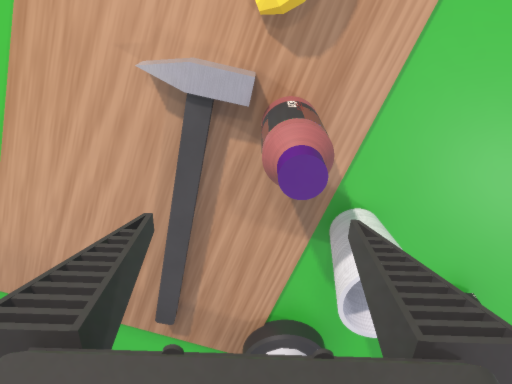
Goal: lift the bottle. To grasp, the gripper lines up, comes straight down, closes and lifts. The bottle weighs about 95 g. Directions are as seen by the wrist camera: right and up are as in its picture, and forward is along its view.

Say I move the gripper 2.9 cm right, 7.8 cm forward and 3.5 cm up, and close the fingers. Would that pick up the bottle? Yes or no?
Yes

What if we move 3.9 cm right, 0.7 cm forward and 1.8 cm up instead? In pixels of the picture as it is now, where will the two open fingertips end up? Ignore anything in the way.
[249, 179] and [435, 185]

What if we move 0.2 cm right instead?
[158, 222] and [354, 228]
